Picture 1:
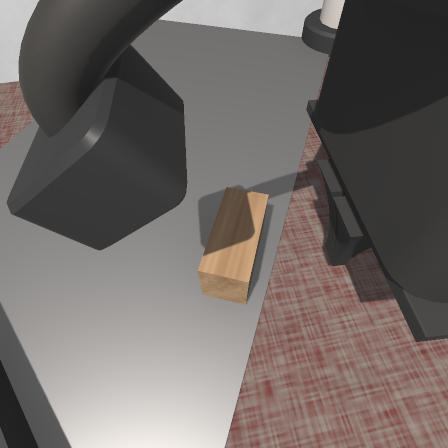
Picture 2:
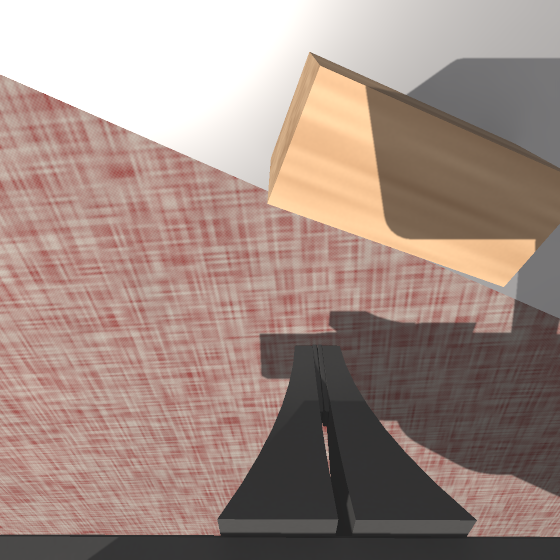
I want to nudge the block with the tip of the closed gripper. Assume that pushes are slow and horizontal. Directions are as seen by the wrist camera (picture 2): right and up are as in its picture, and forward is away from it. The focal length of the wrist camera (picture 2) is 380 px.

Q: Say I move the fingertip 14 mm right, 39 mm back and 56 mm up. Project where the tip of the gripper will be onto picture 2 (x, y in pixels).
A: [416, 85]

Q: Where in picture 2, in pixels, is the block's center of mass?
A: [407, 169]

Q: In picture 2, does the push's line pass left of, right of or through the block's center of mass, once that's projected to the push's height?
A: Left of it

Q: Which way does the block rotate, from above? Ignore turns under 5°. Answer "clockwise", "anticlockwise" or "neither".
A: clockwise

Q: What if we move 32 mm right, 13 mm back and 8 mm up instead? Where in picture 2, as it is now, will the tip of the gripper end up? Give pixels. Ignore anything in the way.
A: [447, 330]

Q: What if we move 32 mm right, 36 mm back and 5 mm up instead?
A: [503, 360]
